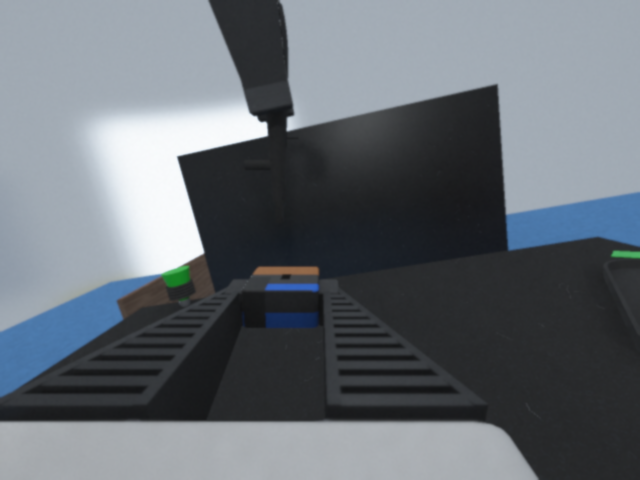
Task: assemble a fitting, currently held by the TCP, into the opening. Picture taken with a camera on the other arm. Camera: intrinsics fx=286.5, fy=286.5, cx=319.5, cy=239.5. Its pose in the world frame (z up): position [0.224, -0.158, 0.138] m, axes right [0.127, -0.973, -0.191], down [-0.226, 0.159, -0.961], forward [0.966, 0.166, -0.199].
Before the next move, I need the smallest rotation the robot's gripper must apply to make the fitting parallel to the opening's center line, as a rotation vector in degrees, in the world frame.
[-2, 6, 1]

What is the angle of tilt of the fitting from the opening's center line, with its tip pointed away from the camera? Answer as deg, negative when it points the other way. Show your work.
If it were straight, the fitting would be seen about 83° from end-on
It's seen about 76° from end-on
Its rear end leans 83 - 76 = 7° closer to the camera, so its tip points farther from the camera
=> 7

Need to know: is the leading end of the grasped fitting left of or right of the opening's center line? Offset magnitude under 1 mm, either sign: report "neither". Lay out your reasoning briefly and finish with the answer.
Tip at (279, 221), opening at (286, 276)
Gap along the axis ≈ 24.8 mm
Pushed straight in, it lands at (281, 274)
Its miss has a component of 4.5 px left
Scale that way ≈ 2.2 px/mm
Offset = 4.5 / 2.2 = 2.0 mm
=> Left

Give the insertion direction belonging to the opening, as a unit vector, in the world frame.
[-0.03, 0.19, -0.98]

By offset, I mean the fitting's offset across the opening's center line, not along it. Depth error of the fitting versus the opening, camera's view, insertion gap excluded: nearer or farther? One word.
farther

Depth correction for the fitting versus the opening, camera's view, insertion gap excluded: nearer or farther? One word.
nearer

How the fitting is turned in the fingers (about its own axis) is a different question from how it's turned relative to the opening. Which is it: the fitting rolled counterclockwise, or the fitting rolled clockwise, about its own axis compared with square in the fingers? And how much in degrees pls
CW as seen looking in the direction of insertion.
Hard to tell from this view: somewhere between 18 degrees clockwise and 13 degrees counterclockwise. A closer look or another angle would help.

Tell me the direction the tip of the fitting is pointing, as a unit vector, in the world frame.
[0.08, 0.21, -0.97]

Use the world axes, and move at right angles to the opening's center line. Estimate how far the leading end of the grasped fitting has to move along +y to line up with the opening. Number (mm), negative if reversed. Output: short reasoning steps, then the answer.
Move right ≈ 2.1 mm, along [0.26, -0.95, -0.19]
Move farther from the camera ≈ -3.3 mm, along [0.97, 0.26, 0.02]
y: 2.1 × -0.95 + -3.3 × 0.26 = -2.9 mm
=> -2.9
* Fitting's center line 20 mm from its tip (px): (278, 175)
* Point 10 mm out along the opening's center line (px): (285, 255)
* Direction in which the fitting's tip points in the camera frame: [-0.01, 0.95, 0.31]
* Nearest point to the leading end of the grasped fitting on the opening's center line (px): (284, 222)
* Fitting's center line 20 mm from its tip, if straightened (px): (278, 175)
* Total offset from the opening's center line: 3.9 mm
